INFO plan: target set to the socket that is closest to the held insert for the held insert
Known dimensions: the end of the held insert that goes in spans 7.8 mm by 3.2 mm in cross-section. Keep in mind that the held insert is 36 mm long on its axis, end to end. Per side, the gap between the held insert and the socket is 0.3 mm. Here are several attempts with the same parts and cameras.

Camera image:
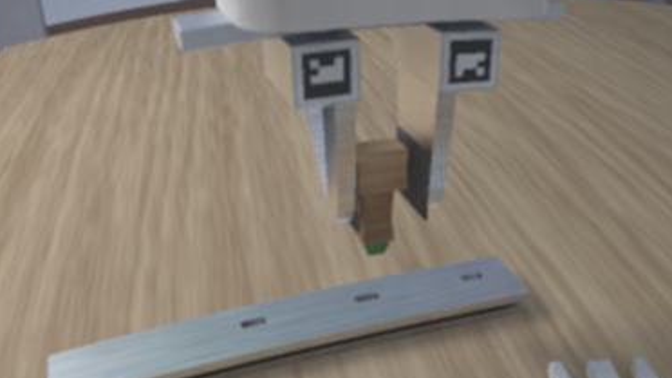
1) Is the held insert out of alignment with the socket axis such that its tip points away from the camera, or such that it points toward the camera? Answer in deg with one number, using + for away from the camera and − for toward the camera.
-2.0
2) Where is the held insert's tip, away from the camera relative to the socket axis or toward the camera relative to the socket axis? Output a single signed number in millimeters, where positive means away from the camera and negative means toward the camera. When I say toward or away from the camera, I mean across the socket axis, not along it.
-8
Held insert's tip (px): [375, 253]
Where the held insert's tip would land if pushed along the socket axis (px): [375, 311]

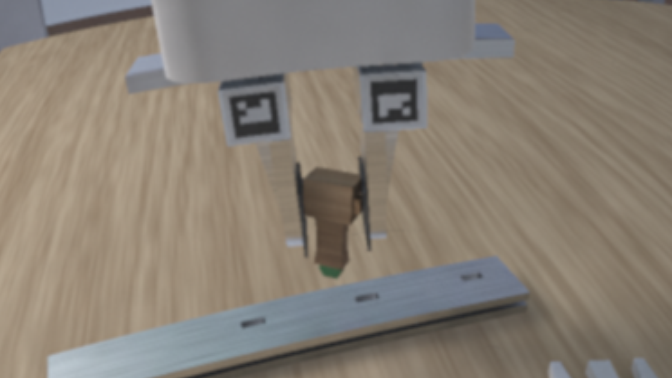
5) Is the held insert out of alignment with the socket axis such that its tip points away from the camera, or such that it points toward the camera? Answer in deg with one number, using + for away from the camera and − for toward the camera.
-0.8
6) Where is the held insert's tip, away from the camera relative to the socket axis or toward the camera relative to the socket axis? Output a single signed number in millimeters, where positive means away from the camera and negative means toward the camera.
-3
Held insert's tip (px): [331, 276]
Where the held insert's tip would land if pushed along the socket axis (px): [332, 303]

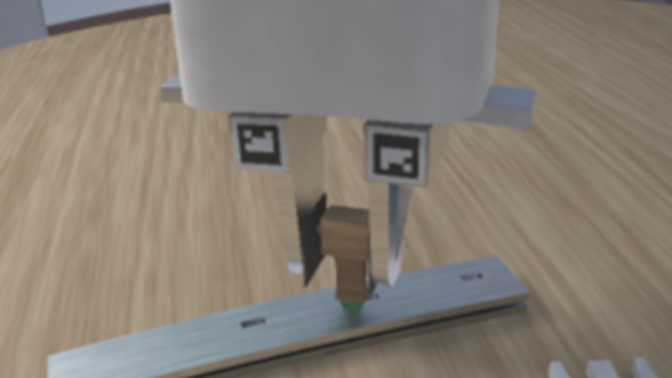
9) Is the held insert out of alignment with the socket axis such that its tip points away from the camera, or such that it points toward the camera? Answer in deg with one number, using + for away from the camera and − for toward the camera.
0.0
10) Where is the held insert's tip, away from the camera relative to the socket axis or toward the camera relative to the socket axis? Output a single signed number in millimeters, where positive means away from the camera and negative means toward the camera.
-7
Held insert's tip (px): [352, 309]
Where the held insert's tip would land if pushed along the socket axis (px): [352, 309]

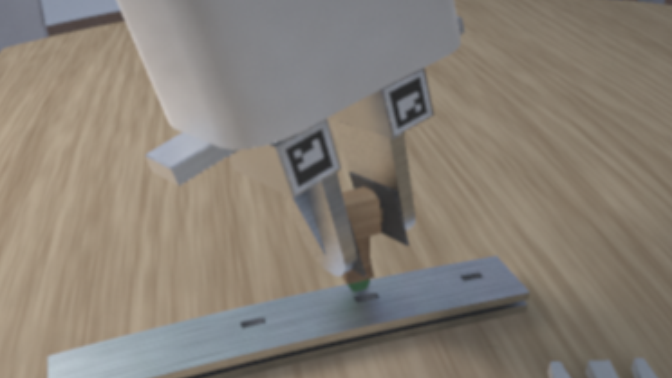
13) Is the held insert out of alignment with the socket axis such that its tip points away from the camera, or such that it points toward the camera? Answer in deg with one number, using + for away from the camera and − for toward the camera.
1.1
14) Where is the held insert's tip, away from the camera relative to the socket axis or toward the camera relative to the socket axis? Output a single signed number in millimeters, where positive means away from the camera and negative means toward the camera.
4
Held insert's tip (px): [359, 289]
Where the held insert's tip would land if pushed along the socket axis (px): [359, 291]

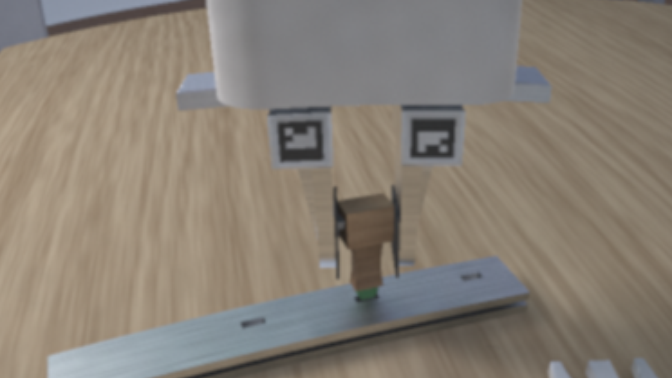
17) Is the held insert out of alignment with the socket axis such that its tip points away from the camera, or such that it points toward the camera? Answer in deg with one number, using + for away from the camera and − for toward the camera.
-0.1
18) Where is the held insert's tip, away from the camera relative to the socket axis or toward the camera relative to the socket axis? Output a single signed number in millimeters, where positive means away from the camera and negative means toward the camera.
0
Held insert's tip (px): [366, 296]
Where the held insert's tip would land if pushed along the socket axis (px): [366, 297]
